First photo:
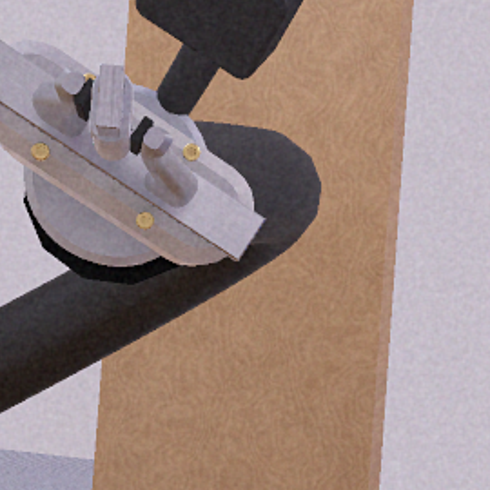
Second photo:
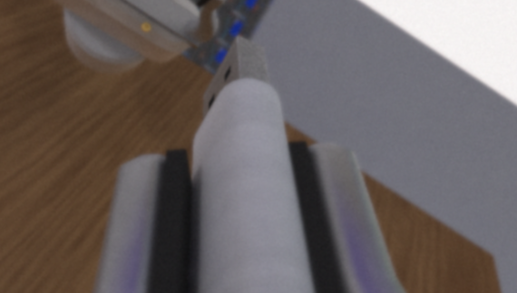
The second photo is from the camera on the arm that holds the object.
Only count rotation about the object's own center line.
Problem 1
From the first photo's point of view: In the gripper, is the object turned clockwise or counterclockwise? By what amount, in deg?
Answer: 29° counterclockwise
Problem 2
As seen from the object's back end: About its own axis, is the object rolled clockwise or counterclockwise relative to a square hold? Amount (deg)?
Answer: 29° clockwise
